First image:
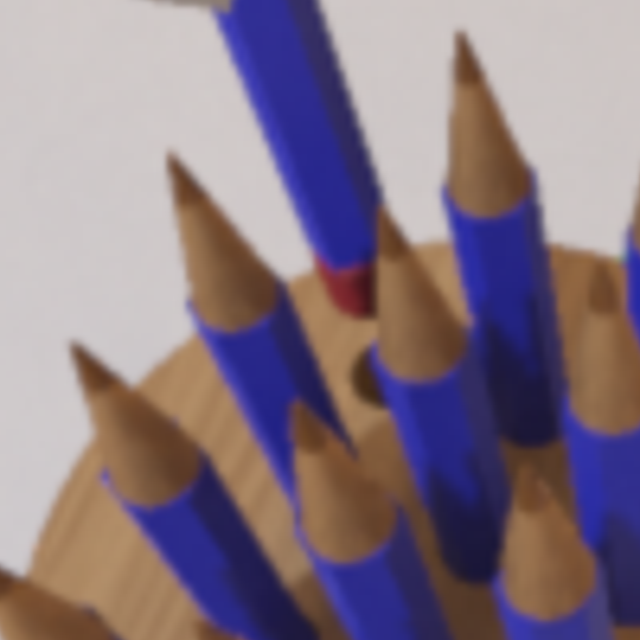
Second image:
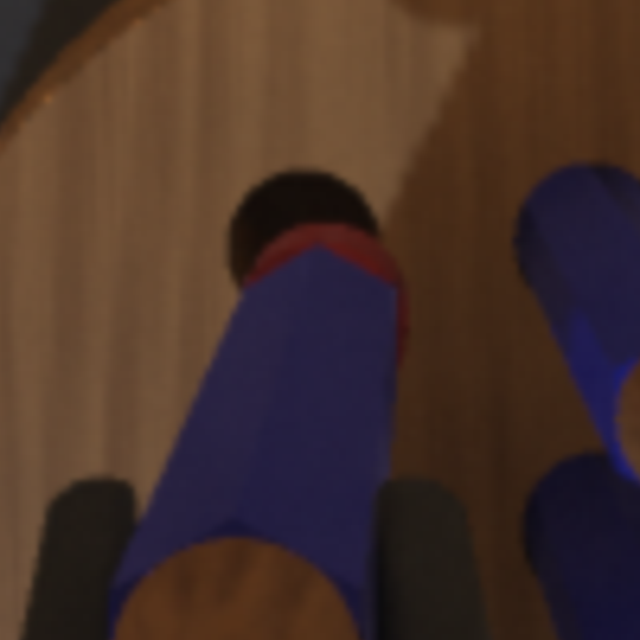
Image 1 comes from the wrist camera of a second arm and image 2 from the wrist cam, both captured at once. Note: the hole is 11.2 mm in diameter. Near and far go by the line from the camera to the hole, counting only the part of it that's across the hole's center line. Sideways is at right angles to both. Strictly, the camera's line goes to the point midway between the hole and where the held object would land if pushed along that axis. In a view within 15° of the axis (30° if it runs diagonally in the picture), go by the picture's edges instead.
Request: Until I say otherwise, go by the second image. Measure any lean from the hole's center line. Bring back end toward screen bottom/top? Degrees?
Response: Toward screen bottom, 3°

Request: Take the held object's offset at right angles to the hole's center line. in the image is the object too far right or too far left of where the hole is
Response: too far right

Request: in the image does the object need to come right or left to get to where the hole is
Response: left

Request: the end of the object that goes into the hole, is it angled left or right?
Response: right

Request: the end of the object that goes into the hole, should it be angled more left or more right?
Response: left

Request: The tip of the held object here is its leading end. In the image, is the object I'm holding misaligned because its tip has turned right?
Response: Yes
